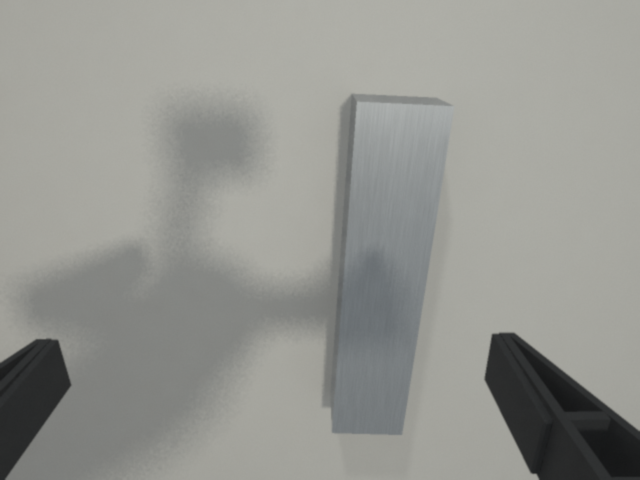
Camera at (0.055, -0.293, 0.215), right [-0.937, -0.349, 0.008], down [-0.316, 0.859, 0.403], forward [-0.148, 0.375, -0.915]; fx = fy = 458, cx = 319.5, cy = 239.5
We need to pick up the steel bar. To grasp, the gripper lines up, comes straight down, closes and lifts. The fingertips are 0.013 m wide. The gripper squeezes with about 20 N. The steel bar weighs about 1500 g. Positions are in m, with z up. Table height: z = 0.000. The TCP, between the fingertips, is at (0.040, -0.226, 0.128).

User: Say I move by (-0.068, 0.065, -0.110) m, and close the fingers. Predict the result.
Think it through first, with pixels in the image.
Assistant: Open fingertips: (283, 355) and (469, 352)
Their height above the table: 0.018 m
Way in: clear.
The fingers overlap it by 0.011 m from their tips.
Width at the pads: 0.038 m
Once gripped, the pads press on it head-on.
Weight: about 1500 g
Center of mass: (379, 281), 0.042 m horizontally from the middle of where it's gripped
That's more twist than the pads can resist.
Answer: It swings in the fingers, since they grip too far from its center of mass.

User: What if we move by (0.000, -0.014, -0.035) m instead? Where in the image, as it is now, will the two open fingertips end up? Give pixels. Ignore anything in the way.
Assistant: (132, 248) and (469, 244)

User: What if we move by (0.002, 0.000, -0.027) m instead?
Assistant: (105, 297) and (447, 293)
